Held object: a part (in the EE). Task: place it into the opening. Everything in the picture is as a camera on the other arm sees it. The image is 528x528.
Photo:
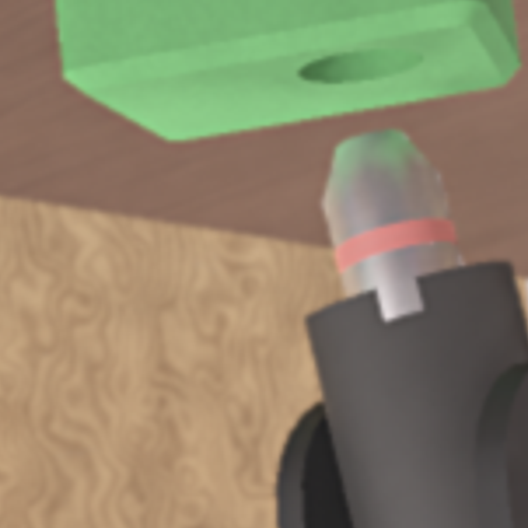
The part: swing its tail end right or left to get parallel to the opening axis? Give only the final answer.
Left
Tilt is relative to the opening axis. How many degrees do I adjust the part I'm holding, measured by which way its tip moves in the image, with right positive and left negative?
6°
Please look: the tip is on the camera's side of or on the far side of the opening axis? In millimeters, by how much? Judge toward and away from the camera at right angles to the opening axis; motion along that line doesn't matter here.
Far side, 2 mm
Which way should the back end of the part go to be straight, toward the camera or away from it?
Away from the camera, by 5°.
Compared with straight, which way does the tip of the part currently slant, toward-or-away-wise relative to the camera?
Away from the camera
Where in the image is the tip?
[369, 142]
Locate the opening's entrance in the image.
[360, 66]
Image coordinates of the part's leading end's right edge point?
[403, 134]
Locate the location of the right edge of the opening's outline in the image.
[422, 58]
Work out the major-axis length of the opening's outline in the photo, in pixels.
126 px
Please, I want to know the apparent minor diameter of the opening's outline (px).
31 px
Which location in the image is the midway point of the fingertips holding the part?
[445, 380]
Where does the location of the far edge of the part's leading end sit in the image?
[371, 152]
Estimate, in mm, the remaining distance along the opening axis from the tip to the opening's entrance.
7 mm
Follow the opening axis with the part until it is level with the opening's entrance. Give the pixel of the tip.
[360, 71]
